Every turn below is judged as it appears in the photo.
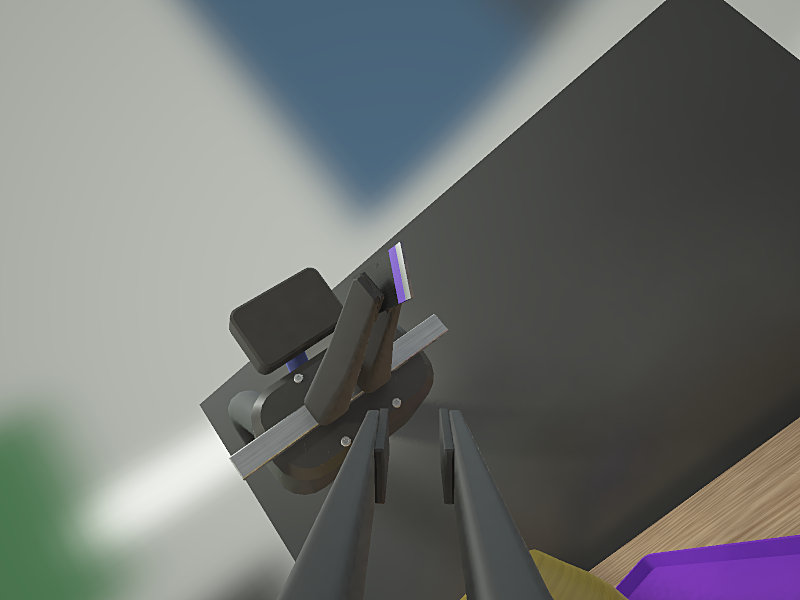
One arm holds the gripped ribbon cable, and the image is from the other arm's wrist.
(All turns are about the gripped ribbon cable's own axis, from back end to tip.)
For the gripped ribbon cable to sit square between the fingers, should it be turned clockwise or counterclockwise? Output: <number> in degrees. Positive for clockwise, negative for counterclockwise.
-23
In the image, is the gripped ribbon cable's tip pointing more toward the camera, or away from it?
Toward
